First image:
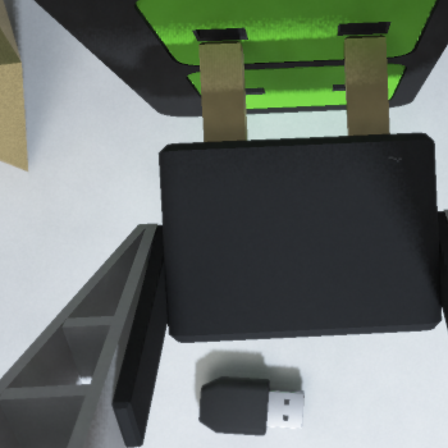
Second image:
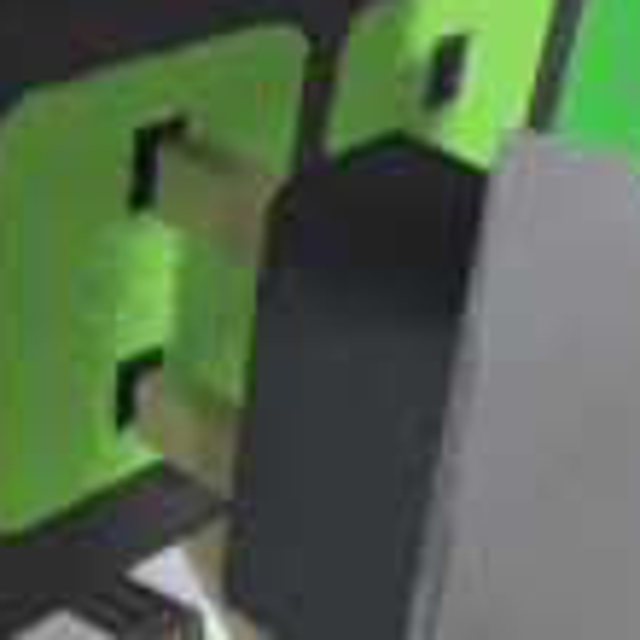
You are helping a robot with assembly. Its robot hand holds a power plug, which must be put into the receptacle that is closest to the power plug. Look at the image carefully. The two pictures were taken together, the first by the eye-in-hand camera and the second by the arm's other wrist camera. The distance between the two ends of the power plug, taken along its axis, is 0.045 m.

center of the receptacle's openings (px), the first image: (292, 31)
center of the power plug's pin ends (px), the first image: (292, 40)
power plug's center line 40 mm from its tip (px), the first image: (305, 299)
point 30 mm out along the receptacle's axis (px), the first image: (301, 226)
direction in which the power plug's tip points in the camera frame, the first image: [-0.05, -1.00, -0.04]
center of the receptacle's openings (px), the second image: (146, 282)
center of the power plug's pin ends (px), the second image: (157, 290)
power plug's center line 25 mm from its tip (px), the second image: (394, 431)
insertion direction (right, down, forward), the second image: [-0.79, -0.49, 0.36]
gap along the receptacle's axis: 0.0014 m
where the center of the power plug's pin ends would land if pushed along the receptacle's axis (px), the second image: (146, 282)
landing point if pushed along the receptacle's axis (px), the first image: (292, 31)
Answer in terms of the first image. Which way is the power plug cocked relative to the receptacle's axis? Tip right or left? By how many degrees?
0 deg
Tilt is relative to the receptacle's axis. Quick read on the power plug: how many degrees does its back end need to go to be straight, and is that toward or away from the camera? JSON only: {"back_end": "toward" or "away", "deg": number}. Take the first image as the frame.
{"back_end": "toward", "deg": 3}
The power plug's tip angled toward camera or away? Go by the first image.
toward
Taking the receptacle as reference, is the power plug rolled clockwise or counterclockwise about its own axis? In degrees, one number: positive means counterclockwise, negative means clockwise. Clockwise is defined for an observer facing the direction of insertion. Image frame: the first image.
0
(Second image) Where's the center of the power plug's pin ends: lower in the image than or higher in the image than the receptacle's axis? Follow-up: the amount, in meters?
0.0000 m
